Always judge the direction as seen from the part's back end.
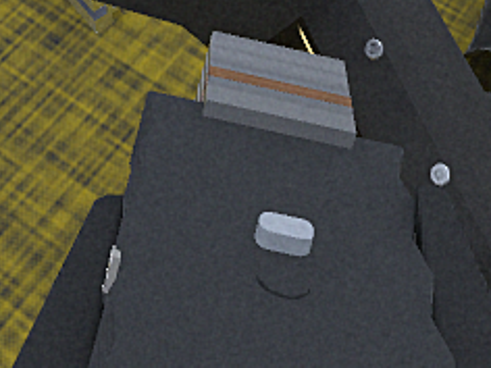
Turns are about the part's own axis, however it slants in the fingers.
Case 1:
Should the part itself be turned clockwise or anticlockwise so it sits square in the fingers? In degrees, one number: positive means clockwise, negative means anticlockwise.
-16.0
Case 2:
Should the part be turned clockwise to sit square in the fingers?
no
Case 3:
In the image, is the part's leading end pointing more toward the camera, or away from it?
away
